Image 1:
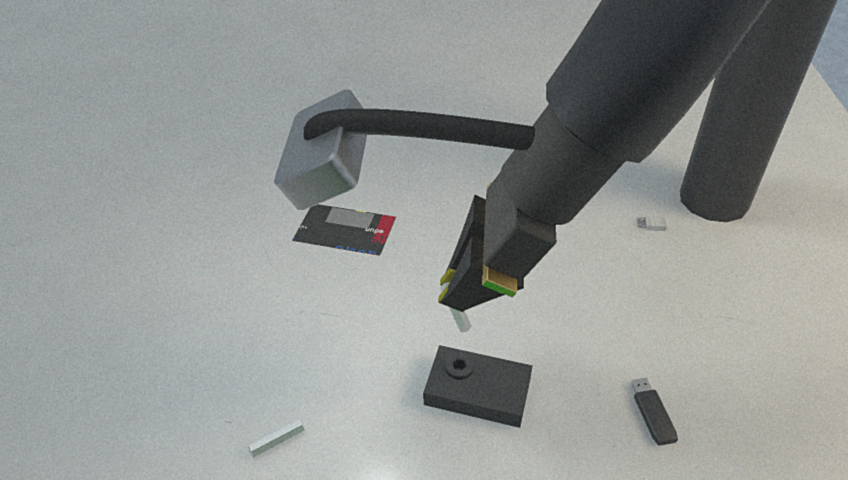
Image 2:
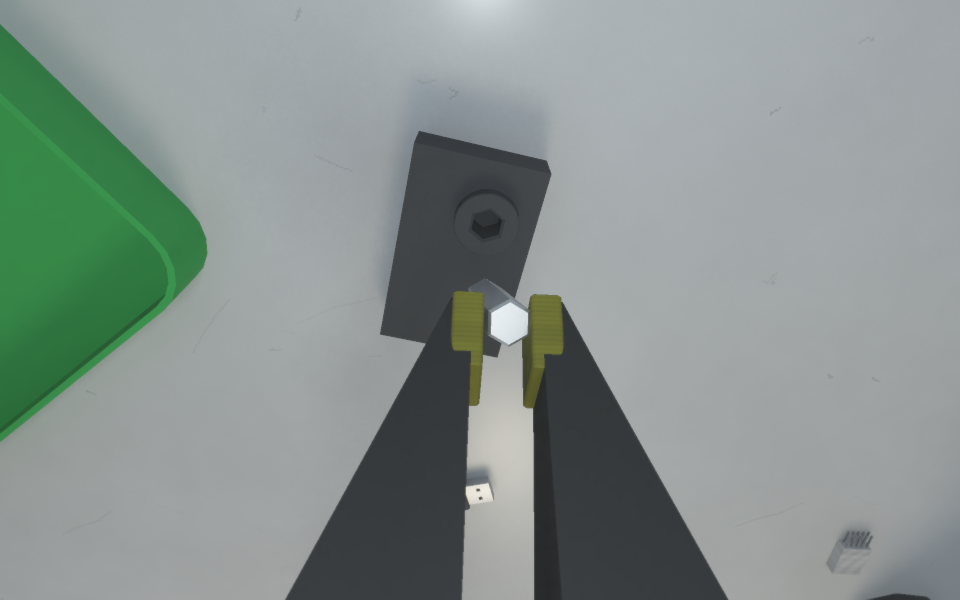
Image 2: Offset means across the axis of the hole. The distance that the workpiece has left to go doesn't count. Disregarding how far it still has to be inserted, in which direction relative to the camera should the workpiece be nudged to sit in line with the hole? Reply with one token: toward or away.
toward
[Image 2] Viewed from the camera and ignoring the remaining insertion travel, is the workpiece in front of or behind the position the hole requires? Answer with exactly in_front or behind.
behind
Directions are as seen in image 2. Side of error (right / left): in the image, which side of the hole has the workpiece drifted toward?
Left
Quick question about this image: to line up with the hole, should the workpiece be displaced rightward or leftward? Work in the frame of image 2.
It should be displaced rightward.
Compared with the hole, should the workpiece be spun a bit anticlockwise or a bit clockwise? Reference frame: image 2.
clockwise
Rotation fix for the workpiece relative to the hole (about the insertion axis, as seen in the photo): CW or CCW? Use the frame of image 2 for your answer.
CW
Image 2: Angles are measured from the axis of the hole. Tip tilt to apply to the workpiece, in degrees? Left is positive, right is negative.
-7°
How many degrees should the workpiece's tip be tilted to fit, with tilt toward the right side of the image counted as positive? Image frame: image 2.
7°
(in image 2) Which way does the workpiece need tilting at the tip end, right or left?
Right
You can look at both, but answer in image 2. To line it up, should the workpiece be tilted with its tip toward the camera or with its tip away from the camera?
Tilt it 20° with its tip toward the camera.
